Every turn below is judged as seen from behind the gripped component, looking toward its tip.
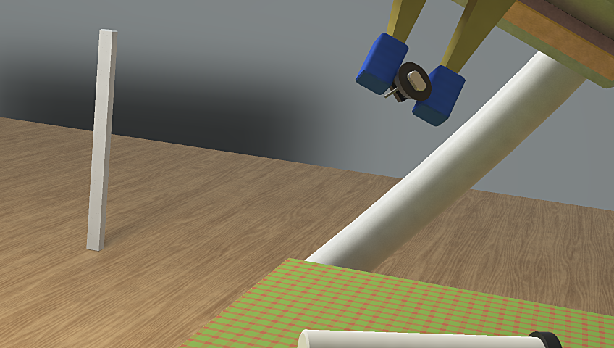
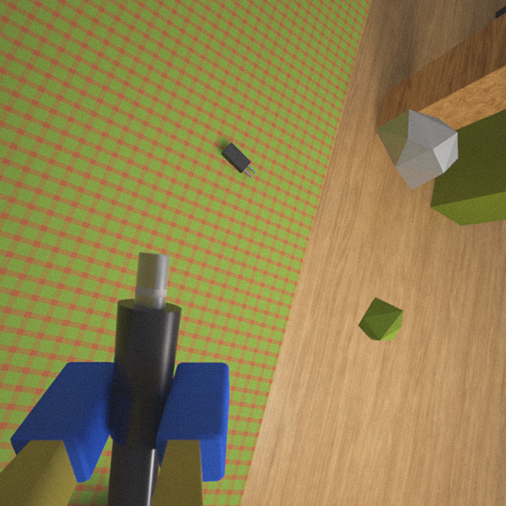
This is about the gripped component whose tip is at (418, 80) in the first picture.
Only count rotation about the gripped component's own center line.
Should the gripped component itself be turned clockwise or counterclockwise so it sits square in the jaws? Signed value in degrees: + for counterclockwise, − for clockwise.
-28

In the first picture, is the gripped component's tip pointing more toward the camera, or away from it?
toward

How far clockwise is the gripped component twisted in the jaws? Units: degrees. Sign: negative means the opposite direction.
-28
